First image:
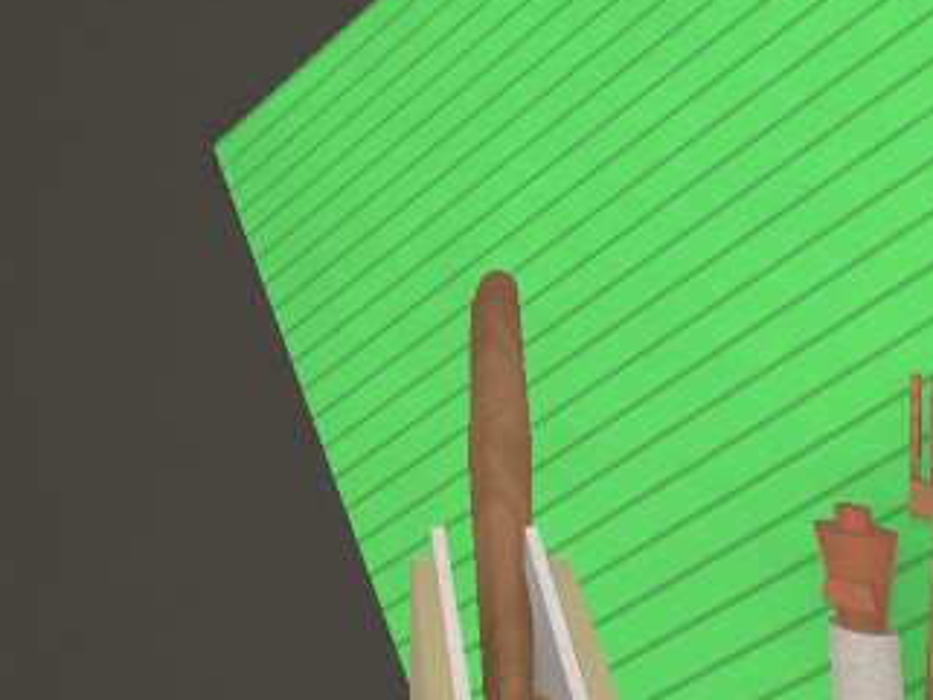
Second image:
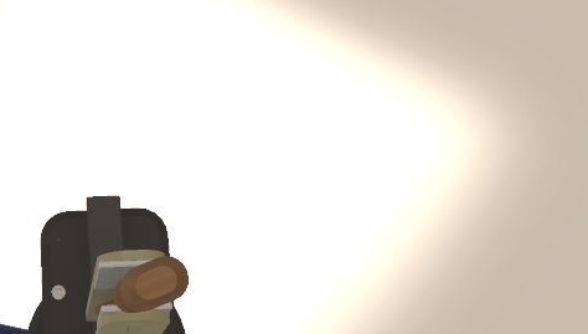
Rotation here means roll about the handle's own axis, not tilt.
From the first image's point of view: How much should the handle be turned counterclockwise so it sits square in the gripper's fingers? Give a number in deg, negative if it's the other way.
+18.7
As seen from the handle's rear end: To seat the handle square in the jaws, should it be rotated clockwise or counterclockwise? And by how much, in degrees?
counterclockwise, 18.7°
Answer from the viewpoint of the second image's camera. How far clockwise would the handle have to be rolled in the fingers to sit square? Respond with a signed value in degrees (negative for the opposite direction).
+18.7
